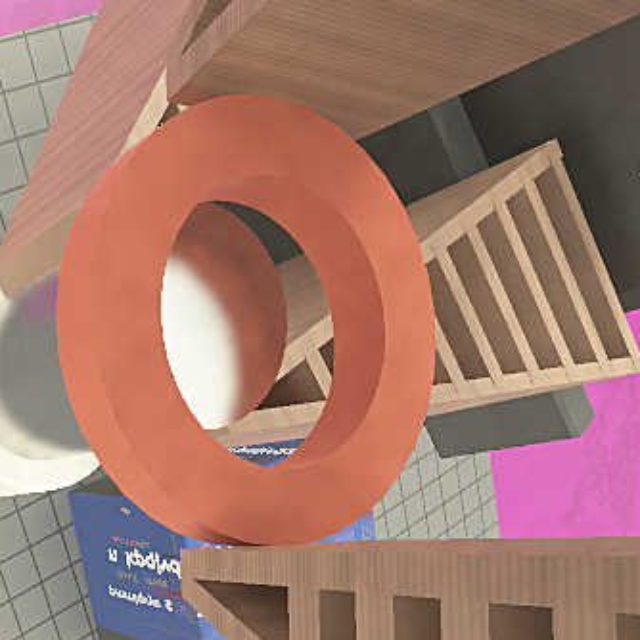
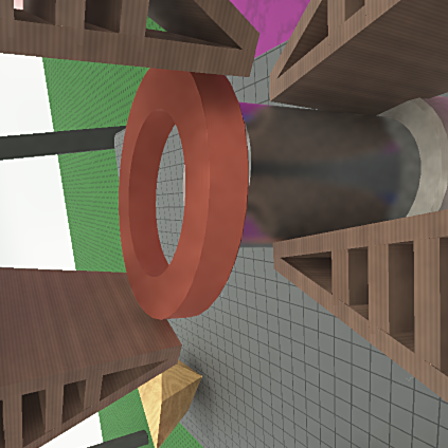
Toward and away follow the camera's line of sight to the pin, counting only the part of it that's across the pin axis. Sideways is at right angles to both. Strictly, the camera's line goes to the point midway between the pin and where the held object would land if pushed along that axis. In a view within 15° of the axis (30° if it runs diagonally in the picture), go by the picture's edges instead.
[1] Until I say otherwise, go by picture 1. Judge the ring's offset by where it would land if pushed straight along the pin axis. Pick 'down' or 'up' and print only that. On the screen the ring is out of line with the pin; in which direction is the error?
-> down

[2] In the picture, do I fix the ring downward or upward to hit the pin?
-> Fix it upward in the picture.
